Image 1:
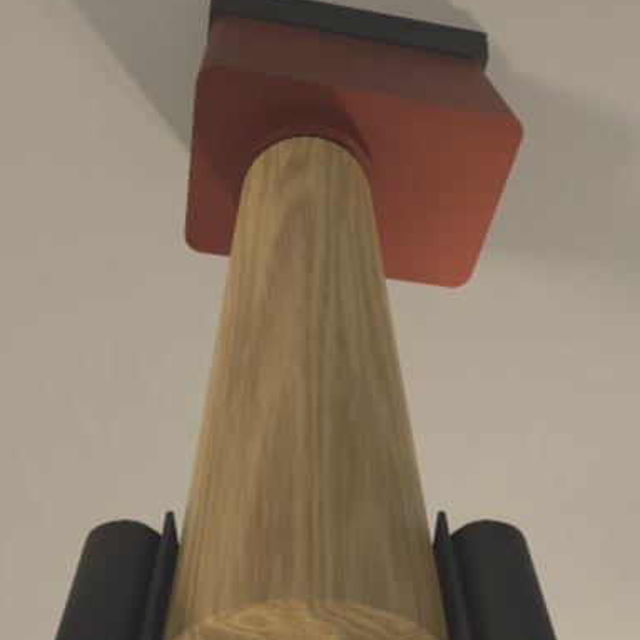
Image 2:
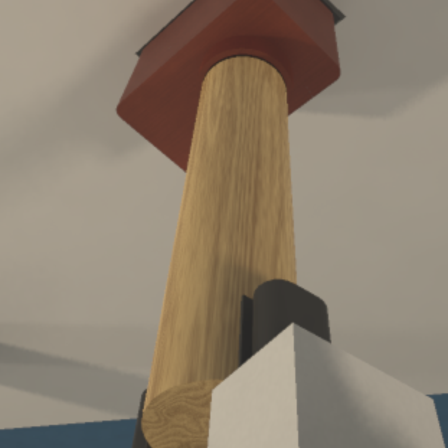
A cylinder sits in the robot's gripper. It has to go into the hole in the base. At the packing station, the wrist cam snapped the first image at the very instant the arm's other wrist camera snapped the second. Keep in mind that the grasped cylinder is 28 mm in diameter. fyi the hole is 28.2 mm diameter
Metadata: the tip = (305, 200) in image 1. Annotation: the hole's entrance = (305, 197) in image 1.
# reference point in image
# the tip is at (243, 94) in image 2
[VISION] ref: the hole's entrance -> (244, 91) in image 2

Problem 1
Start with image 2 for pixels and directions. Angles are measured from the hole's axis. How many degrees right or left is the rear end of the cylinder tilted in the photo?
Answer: 2.1° right.

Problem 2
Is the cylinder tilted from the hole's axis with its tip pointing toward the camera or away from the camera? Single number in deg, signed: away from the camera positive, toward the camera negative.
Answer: 0.6

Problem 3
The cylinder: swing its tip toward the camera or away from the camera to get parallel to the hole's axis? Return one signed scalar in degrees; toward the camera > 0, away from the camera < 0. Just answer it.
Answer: 0.6

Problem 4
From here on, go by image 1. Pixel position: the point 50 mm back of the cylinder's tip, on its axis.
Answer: (305, 328)

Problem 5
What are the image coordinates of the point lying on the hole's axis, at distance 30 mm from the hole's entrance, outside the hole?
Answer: (309, 267)

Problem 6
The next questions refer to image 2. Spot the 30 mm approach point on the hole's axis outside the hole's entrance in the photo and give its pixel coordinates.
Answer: (237, 145)

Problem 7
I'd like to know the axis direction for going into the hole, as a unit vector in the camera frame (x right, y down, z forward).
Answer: [0.10, -0.49, 0.87]

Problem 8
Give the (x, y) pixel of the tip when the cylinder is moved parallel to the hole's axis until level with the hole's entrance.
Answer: (244, 91)

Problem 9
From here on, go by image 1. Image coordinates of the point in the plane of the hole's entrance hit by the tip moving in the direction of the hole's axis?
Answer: (305, 197)
